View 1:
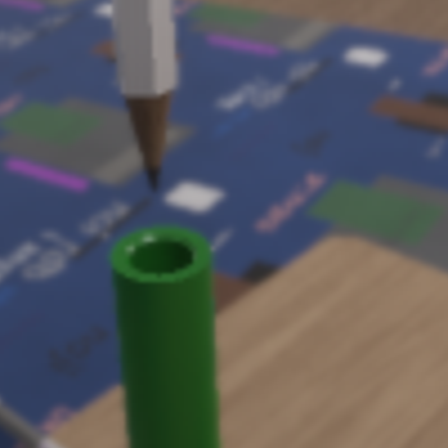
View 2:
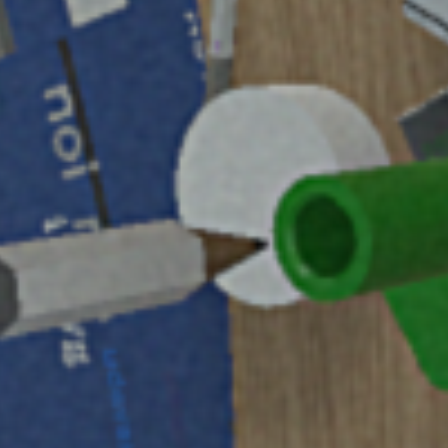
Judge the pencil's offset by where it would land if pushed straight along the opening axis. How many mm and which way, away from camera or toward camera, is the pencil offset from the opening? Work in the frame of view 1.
0.7 mm away from the camera.
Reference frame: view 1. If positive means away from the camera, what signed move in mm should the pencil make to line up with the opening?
-0.7 mm
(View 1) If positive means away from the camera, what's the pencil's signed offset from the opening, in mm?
+0.7 mm
